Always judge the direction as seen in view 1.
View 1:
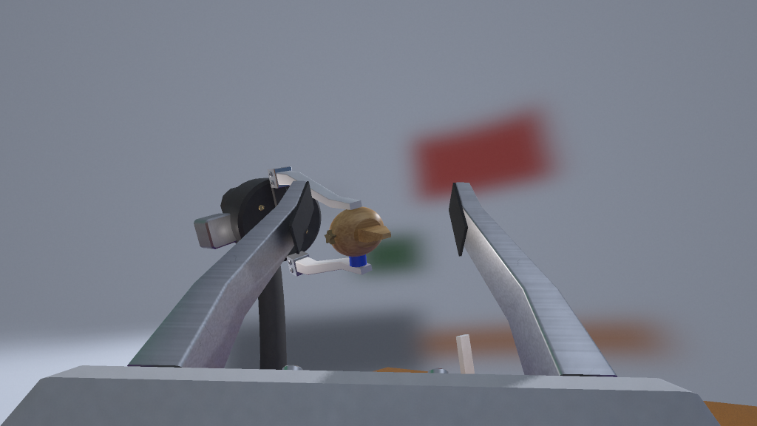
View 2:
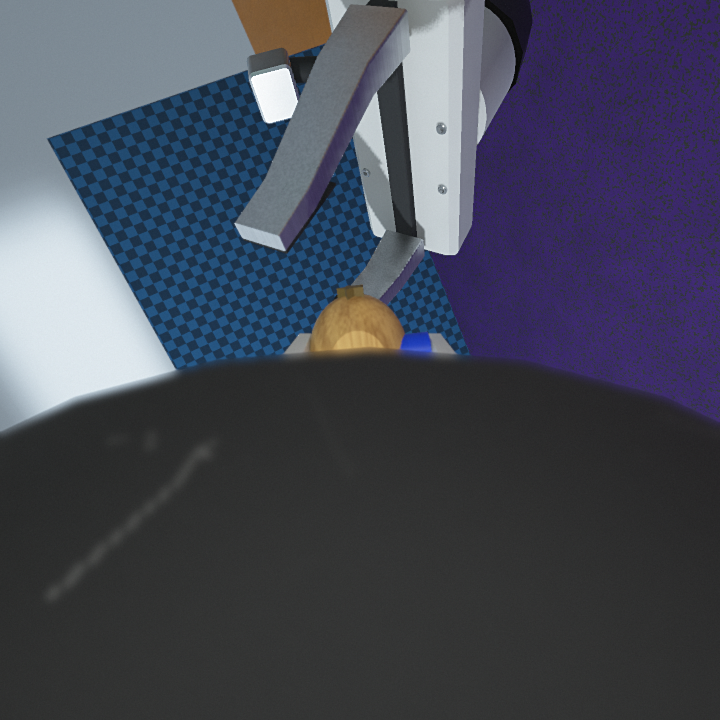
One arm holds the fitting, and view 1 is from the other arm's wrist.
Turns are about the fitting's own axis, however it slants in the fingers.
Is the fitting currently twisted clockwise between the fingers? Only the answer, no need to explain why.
Yes
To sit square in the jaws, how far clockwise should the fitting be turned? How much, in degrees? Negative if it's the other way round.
-6
